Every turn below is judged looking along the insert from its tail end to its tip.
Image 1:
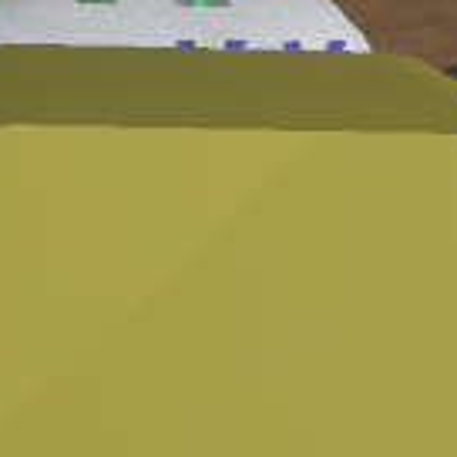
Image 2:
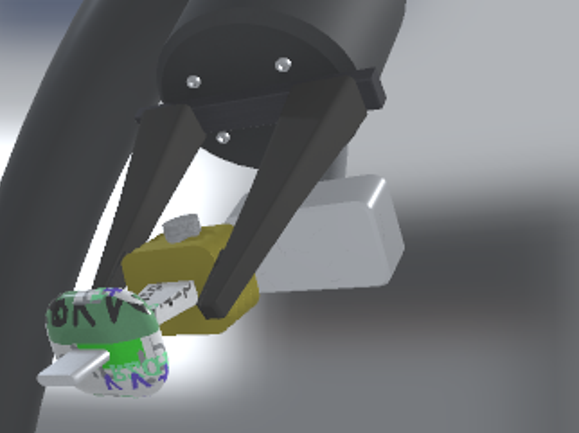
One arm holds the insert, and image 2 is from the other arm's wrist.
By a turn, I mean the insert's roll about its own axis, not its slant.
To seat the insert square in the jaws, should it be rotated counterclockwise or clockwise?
Counterclockwise
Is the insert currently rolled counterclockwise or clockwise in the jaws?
Clockwise
